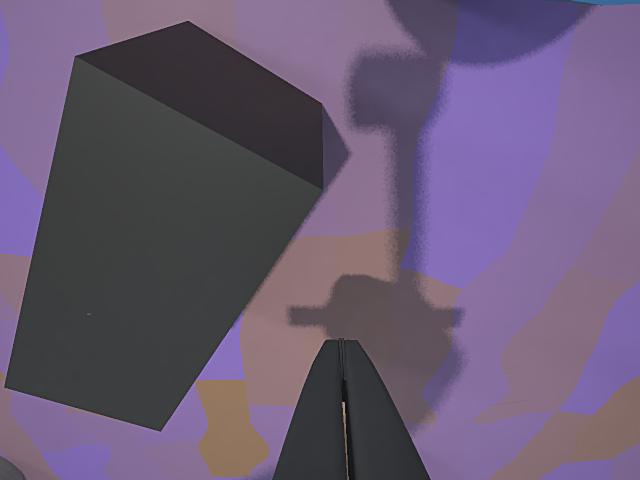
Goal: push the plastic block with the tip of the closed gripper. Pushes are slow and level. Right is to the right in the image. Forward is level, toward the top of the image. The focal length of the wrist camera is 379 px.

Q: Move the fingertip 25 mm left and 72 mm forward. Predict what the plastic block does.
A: It slides, and turns counterclockwise by about 20° (seen from above).

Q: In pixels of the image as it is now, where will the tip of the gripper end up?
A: [261, 184]

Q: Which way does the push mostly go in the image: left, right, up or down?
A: up

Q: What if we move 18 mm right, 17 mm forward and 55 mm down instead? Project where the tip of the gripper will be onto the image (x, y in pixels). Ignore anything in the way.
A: [373, 237]

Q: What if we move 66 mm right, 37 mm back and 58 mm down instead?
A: [448, 310]
